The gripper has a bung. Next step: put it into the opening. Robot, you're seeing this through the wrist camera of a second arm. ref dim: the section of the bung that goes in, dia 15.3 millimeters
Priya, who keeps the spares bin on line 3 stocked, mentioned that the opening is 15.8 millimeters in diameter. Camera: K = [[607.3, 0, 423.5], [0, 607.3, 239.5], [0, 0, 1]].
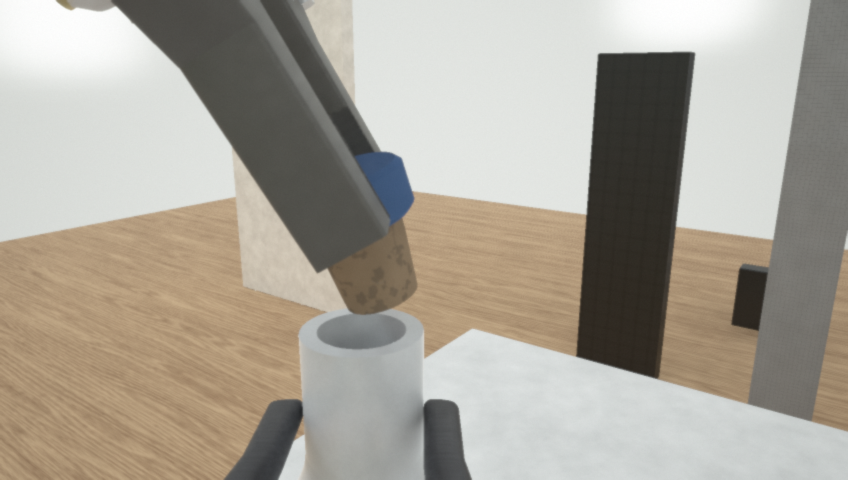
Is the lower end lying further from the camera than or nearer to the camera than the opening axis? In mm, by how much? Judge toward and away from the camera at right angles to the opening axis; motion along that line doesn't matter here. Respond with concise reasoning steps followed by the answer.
Lower end at [382, 294], opening at [361, 329]
Gap along the axis ≈ 5.6 mm
Pushed straight in, it lands at [382, 323]
Its miss has a component of 5.3 px further from the camera
Scale that way ≈ 2.23 px/mm
Offset = 5.3 / 2.23 = 2.4 mm
Answer: 2.4 mm further
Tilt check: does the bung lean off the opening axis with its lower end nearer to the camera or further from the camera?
further
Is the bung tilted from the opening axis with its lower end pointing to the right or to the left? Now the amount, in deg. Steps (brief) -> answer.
Lower end at [382, 294]
10 mm back along its center line: [364, 245]
If it were straight, that would be at [381, 240]
The difference has a component of 16.8 px to the left
At about 5.78 px/mm, that's 16.8 / 5.78 = 2.9 mm
Its rear end leans asin(2.9 / 10) = 17° that way, so its lower end points to the right
Answer: 17° right
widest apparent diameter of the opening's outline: 90 px
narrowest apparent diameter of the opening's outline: 36 px
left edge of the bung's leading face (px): [347, 305]
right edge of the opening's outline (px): [406, 328]
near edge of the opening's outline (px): [361, 349]
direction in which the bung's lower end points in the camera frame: [0.28, 0.89, 0.35]
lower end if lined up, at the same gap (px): [360, 300]
